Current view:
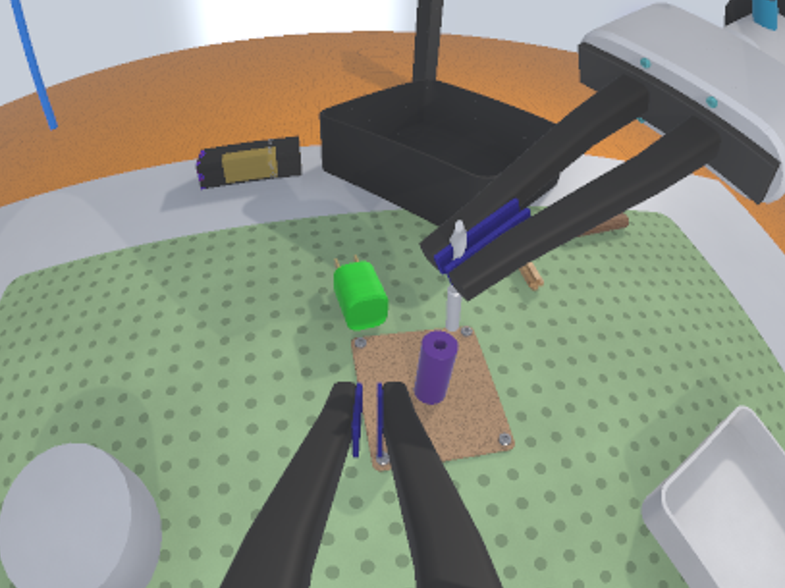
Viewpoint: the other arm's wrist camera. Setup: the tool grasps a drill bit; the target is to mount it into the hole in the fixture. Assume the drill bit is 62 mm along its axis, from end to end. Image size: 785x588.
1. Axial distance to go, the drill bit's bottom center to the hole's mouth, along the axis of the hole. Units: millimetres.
20.5 mm
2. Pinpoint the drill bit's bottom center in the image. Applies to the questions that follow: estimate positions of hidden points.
(452, 326)
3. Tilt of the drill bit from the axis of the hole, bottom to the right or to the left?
Right
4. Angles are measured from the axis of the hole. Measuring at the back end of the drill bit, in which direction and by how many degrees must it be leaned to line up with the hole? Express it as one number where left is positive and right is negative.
-4°
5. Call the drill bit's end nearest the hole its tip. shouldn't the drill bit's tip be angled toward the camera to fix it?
yes
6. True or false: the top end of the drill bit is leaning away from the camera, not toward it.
False
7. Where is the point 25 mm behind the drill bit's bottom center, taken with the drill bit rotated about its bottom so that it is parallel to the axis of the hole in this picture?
(461, 283)
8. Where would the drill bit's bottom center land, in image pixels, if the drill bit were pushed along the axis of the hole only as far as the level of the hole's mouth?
(445, 356)
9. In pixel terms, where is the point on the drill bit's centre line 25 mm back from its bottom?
(454, 292)
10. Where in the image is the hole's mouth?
(440, 344)
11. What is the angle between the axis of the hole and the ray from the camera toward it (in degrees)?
41
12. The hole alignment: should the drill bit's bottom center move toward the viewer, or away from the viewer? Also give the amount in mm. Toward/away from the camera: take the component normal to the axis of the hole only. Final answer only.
6.5 mm away
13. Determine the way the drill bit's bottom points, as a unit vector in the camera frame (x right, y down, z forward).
[0.10, 0.39, 0.91]
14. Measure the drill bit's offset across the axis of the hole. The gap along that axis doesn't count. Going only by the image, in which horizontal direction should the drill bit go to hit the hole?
Leftward
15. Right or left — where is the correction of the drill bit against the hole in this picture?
Left
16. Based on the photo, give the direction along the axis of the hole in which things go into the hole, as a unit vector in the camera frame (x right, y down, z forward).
[-0.03, 0.56, 0.83]
